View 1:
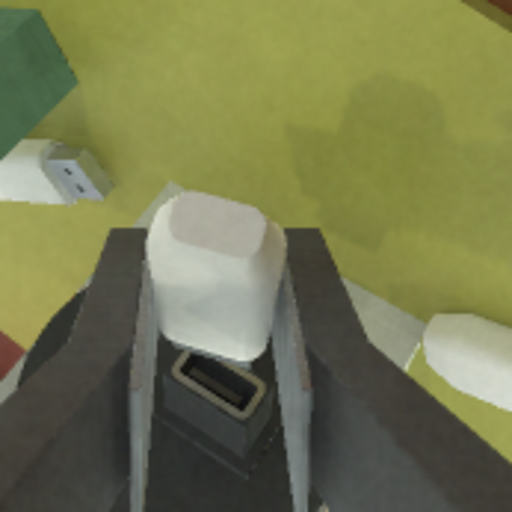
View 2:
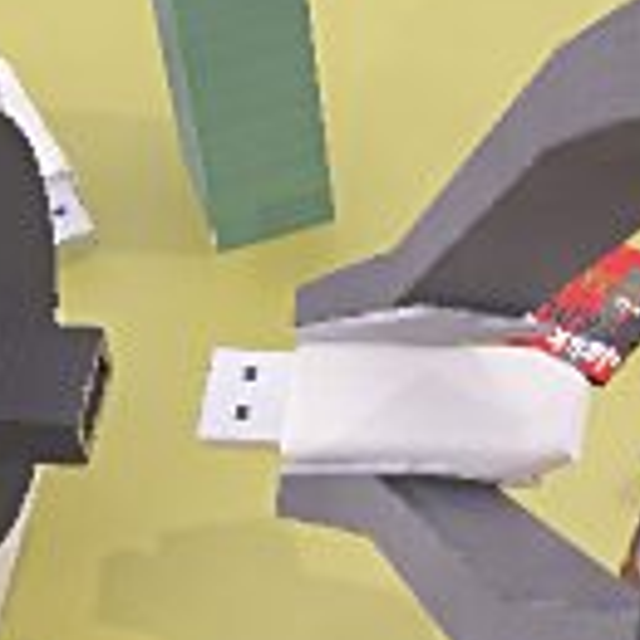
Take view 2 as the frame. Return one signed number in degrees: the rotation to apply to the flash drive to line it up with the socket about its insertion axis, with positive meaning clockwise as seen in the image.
17
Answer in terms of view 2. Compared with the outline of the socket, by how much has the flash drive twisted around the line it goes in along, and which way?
Anticlockwise, 17°.
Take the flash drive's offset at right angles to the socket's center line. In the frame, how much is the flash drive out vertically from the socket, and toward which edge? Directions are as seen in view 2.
0.9 mm, toward the top edge
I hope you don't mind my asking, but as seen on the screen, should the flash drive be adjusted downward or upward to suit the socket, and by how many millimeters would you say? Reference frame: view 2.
Downward, 0.9 mm
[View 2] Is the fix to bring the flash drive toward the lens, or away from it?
Away from the lens, 1.2 mm.
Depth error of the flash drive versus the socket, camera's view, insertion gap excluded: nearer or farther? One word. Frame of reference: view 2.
nearer
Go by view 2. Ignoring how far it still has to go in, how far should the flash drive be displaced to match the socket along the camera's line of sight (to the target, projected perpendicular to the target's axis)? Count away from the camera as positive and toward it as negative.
+1.2 mm
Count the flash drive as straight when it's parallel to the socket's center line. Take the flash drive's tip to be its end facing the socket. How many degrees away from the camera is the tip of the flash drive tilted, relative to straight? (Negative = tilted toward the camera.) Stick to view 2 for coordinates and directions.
11°
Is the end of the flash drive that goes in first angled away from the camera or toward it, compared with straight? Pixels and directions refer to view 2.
away
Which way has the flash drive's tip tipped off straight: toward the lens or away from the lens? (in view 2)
Away from the lens, by 11°.
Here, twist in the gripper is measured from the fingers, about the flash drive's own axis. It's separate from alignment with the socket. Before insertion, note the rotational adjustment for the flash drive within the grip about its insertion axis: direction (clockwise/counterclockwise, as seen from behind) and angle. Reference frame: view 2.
Counterclockwise, 17°
